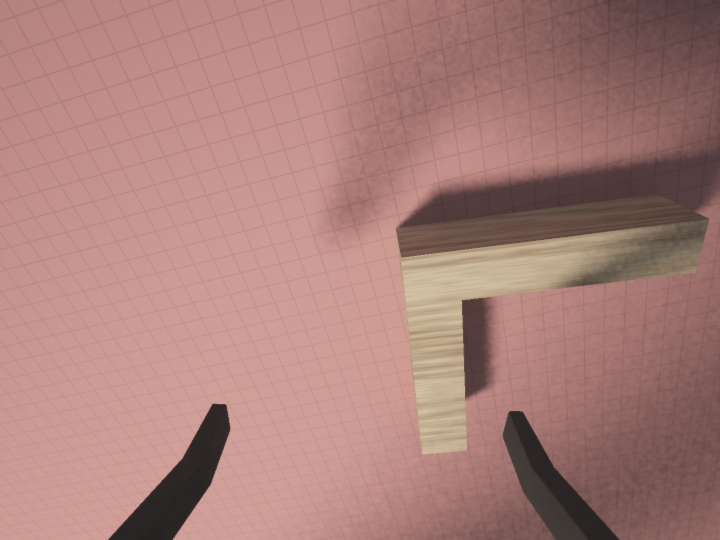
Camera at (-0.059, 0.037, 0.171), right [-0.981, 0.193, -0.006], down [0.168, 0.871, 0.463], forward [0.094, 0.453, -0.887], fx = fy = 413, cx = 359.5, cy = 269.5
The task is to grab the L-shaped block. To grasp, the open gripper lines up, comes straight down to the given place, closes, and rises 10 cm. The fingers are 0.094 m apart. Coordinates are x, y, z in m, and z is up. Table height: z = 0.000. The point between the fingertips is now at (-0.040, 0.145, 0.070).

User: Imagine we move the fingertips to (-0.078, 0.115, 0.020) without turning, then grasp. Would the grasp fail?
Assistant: Yes
